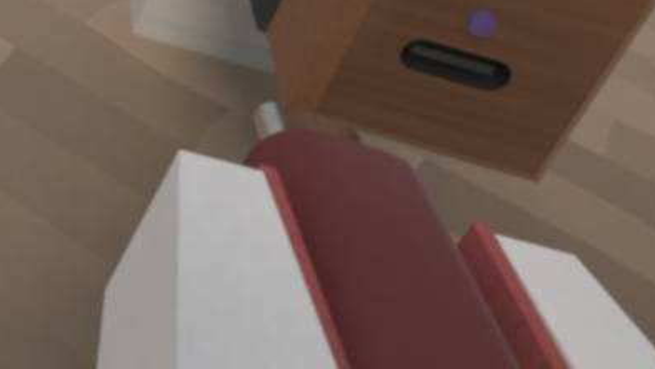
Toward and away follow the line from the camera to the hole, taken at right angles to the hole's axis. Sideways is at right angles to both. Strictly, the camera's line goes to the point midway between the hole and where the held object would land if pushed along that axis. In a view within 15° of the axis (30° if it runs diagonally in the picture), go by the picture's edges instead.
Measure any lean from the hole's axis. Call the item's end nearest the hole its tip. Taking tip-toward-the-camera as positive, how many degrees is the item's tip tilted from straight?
-2 degrees

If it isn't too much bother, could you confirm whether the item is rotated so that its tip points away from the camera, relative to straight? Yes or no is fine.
Yes

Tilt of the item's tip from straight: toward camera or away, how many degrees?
Away, 2°

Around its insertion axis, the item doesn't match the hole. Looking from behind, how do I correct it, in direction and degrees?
Counter-clockwise by 2°

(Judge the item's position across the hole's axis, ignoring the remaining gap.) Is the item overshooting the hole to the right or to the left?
left

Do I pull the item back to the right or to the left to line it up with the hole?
right

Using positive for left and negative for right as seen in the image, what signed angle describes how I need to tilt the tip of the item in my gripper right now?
-4°

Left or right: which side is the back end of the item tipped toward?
Right
